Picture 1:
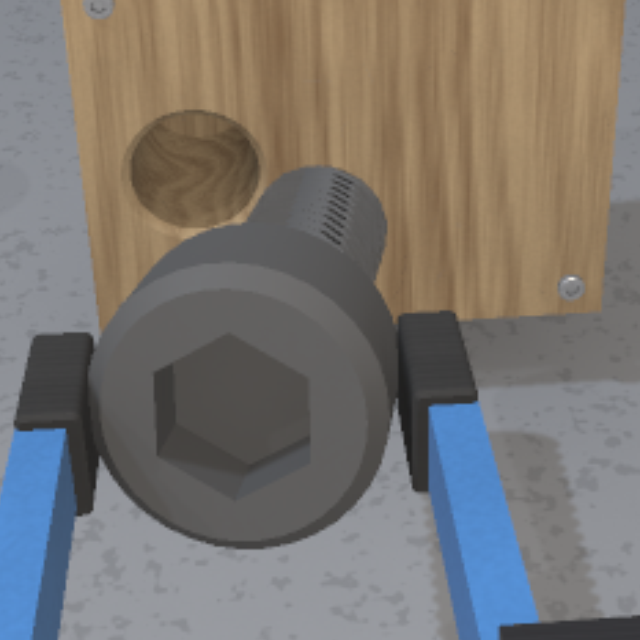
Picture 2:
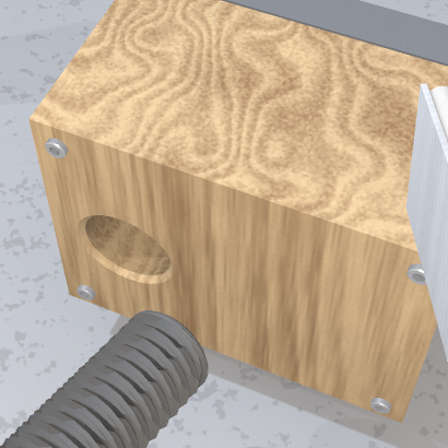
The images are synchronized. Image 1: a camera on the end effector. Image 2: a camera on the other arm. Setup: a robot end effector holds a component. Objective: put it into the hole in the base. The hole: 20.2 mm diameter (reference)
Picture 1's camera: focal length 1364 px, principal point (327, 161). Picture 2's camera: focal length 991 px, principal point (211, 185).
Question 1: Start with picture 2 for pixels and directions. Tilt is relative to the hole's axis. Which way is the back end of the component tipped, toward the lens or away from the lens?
Toward the lens
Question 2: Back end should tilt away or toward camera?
away
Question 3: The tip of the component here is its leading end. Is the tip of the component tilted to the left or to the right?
The tip is tilted to the right.
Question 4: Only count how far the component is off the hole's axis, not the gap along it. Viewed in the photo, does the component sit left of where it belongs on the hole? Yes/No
No
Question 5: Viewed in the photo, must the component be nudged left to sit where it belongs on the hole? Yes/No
Yes
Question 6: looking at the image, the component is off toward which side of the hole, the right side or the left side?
the right side
